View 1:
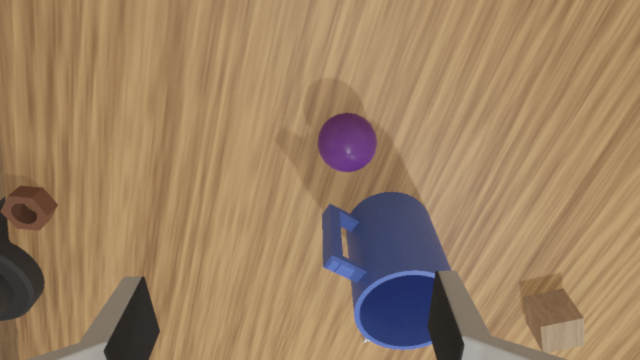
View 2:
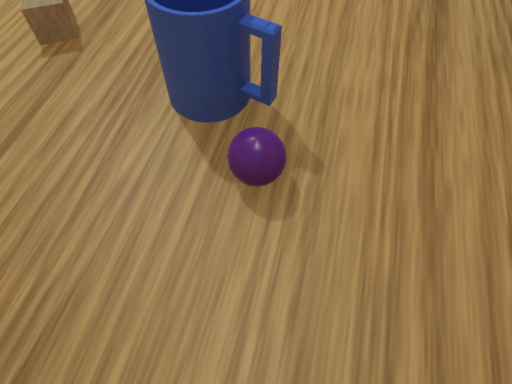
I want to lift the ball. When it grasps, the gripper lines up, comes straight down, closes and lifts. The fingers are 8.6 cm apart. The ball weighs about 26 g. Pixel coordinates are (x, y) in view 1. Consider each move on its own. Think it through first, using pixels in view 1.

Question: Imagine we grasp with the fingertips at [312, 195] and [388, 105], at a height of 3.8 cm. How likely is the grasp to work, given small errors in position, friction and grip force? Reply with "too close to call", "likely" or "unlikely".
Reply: Way in: clear.
The fingers overlap it by 0.5 cm from their tips.
They meet a corner or a slope.
That's too steep for friction to hold.
Answer: unlikely

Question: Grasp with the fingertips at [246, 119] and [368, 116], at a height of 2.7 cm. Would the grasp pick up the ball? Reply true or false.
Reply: Way in: a finger hits the ball at [369, 135].
Answer: false
